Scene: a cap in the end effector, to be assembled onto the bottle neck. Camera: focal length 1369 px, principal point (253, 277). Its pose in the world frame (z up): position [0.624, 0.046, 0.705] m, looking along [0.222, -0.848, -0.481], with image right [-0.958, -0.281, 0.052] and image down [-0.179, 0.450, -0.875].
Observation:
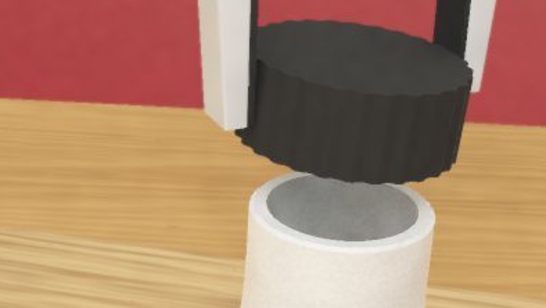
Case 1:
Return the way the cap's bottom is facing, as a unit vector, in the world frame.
[0.06, 0.05, -1.00]
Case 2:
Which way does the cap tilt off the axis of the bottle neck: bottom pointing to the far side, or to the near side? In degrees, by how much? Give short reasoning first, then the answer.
If it were straight, the cap would be seen about 67° from end-on
It's seen about 70° from end-on
Its top leans 70 - 67 = 3° to the far side, so its bottom points to the near side
So: near side, 3°
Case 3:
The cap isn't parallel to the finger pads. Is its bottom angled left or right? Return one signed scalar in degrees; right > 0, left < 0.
-6
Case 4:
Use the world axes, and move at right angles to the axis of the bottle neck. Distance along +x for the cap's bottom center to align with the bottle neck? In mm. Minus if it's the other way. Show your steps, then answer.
Move right ≈ 0.8 mm, along [-0.98, -0.19, 0.00]
Move to the far side ≈ -1.4 mm, along [0.19, -0.98, 0.00]
x: 0.8 × -0.98 + -1.4 × 0.19 = -1.0 mm
So: -1.0
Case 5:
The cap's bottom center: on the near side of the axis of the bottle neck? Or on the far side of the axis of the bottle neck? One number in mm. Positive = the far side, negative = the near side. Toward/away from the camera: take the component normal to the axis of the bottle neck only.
1.4
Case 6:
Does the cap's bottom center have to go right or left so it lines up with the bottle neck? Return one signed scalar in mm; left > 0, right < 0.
-0.8
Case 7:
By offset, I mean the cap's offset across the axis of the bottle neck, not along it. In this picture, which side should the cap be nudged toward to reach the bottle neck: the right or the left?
It should be nudged toward the right.
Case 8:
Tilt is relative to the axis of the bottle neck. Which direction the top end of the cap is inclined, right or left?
It is inclined to the right.
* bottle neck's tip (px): (342, 206)
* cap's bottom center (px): (344, 138)
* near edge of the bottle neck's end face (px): (338, 246)
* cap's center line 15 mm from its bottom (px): (356, 69)
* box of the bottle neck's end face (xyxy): [253, 169, 431, 247]
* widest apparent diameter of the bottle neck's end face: 179 px
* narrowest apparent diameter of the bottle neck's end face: 77 px
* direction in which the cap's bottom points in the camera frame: [-0.12, 0.89, 0.45]
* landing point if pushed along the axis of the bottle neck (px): (339, 202)
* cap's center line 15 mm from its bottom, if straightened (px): (351, 69)
